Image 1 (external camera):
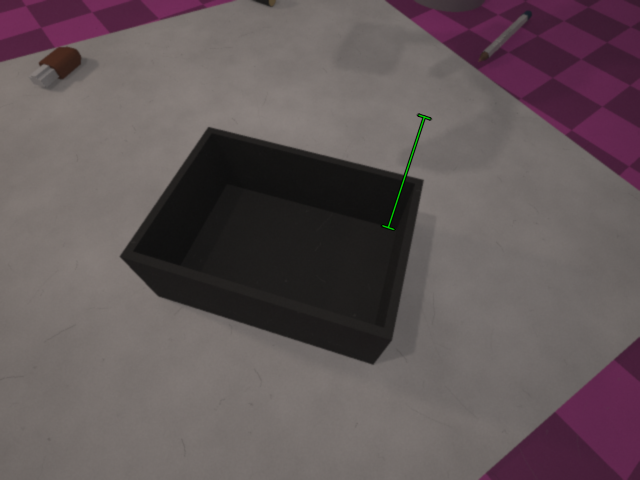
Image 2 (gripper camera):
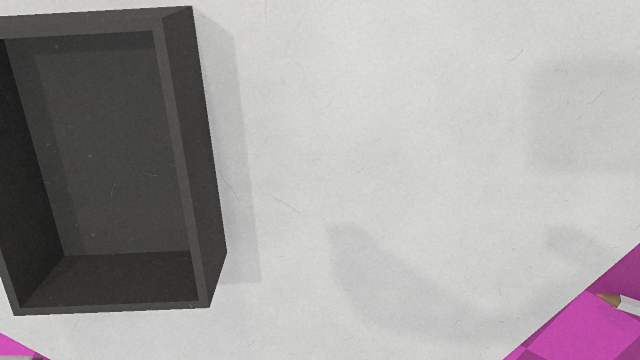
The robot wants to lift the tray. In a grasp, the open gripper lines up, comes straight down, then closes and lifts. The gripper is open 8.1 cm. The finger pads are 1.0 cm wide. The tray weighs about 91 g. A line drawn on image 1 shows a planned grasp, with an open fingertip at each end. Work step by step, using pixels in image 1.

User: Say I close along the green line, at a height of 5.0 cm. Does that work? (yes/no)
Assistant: Open fingertips: [388, 227] and [424, 117]
Way in: clear.
Between the pads: nothing. They close 0.3 cm short of it.
Answer: no
